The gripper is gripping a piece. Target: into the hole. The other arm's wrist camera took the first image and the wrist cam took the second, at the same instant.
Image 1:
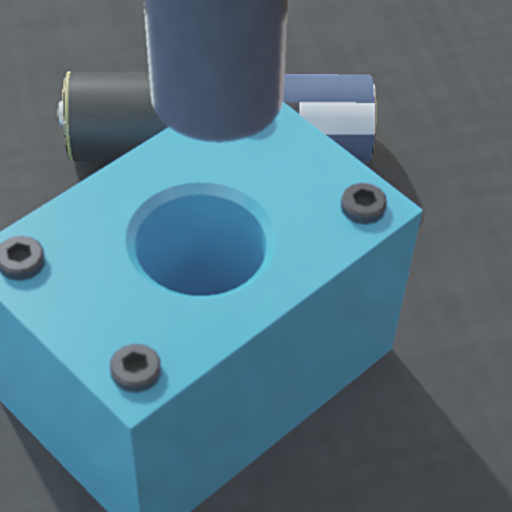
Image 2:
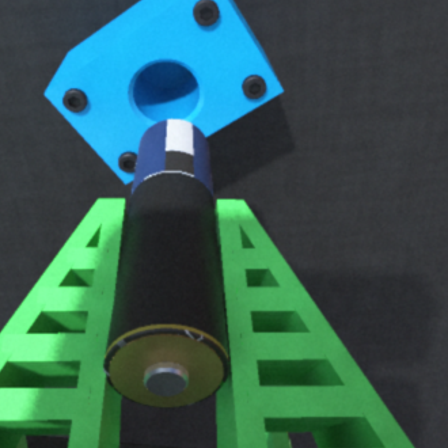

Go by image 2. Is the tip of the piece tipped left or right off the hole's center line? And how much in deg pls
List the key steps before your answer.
Tip at [173, 149]
50 mm back along its center line: [166, 373]
If it were straight, that would be at [173, 374]
The difference has a component of 6.7 px left
At about 8.88 px/mm, that's 6.7 / 8.88 = 0.8 mm
Its back end leans asin(0.8 / 50) = 1° that way, so its tip points right
=> right, 1 degree
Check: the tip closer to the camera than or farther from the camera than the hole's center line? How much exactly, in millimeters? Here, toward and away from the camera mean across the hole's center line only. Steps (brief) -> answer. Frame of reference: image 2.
Image 2: tip at [173, 149], hole at [166, 95]
Image 1: tip at [217, 97], hole at [201, 238]
Let g be the gap along the axis, d the offset away from image 2's camera, and s the offset to the right in image 2
s ≈ 2.0 mm
In image 2 it looks 10.9 mm out along the axis: 0.41 g + 0.91 d - 0.02 s = 10.9
In image 1 it looks 15.1 mm out along the axis: 0.65 g - 0.76 d + 0.07 s = 15.1
Solving: g = 24.3 mm, d = 1.1 mm
=> farther, 1.1 mm
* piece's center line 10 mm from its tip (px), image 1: [216, 23]
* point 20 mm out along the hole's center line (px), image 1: [199, 121]
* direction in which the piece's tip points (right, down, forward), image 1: [-0.04, 0.54, 0.84]
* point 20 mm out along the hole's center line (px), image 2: [164, 134]
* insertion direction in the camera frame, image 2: [-0.03, -0.51, 0.86]
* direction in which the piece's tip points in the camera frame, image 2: [-0.01, -0.50, 0.86]
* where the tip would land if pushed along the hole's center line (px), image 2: [174, 99]
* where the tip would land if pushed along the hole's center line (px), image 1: [217, 243]
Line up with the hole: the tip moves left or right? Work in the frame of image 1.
left
